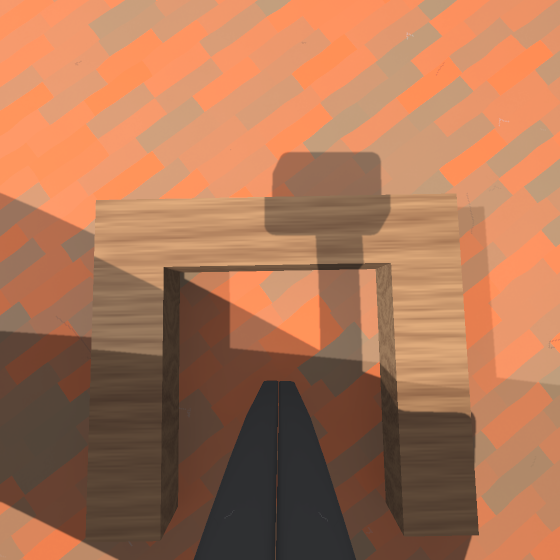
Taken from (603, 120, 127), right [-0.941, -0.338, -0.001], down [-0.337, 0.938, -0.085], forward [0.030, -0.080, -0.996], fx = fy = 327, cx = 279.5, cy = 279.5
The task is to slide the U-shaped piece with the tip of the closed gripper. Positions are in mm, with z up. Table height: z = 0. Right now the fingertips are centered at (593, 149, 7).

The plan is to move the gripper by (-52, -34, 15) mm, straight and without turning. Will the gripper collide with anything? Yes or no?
Yes

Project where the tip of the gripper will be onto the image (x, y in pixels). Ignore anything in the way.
(471, 357)

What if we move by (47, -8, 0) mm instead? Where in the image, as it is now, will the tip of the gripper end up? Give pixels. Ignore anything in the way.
(165, 325)

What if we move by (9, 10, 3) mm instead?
(244, 413)

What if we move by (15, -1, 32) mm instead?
(224, 399)

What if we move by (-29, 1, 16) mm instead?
(366, 439)
